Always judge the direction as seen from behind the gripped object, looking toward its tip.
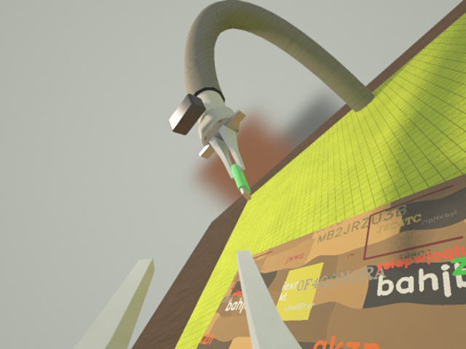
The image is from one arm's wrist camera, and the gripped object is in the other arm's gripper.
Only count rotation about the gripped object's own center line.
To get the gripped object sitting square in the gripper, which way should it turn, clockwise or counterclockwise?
clockwise
